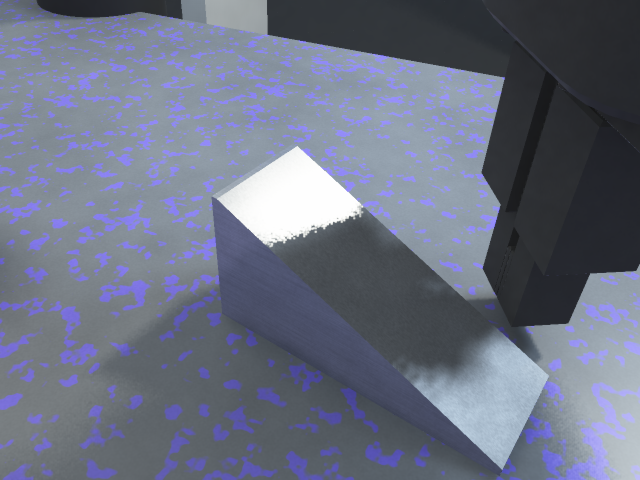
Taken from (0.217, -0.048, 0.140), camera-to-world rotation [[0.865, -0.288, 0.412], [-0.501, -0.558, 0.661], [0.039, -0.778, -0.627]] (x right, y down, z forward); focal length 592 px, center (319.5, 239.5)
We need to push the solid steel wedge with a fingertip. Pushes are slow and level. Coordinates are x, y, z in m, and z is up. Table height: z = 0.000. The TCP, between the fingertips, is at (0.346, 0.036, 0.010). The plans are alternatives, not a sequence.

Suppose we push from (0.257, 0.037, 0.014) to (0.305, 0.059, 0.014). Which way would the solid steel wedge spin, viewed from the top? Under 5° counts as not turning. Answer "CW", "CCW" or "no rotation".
CCW

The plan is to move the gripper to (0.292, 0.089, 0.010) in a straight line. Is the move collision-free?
No

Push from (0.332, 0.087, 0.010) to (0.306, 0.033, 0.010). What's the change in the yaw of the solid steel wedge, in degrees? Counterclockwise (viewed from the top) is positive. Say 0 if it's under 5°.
-33

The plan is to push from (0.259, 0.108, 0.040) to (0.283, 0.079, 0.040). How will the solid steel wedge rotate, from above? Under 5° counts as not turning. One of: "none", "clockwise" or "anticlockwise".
none

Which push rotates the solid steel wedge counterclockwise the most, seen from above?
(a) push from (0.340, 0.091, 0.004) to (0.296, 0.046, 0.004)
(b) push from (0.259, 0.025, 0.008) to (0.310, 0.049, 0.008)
(b)
